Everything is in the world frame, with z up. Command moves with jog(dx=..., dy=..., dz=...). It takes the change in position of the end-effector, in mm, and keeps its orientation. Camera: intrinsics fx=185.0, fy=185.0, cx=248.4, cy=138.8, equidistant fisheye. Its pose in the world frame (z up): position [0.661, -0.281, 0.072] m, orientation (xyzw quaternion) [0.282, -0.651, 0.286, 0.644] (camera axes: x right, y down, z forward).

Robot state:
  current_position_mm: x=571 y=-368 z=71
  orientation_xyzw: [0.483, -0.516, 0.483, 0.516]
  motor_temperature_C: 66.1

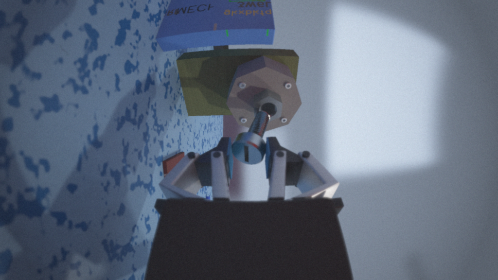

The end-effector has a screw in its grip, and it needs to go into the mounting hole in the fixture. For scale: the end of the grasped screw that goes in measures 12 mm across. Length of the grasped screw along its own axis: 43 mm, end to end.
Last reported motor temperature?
66.1 C

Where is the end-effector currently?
x=571 y=-368 z=71

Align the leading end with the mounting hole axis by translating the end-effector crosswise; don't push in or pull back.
jog(dx=4, dy=0, dz=4)

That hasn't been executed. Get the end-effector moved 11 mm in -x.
jog(dx=-11, dy=0, dz=0)
